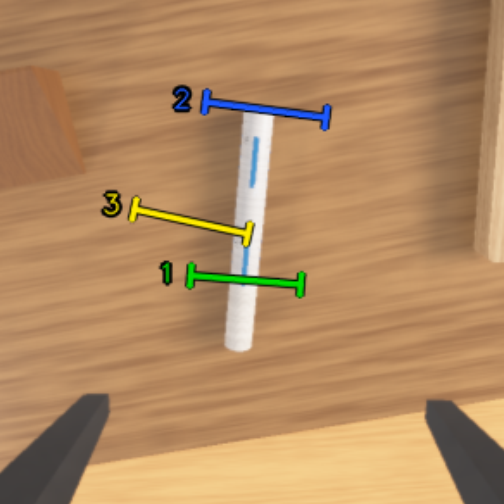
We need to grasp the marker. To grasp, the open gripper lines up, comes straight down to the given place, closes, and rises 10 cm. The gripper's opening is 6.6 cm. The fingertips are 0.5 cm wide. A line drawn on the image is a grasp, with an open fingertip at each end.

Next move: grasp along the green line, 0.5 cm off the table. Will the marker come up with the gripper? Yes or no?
Yes
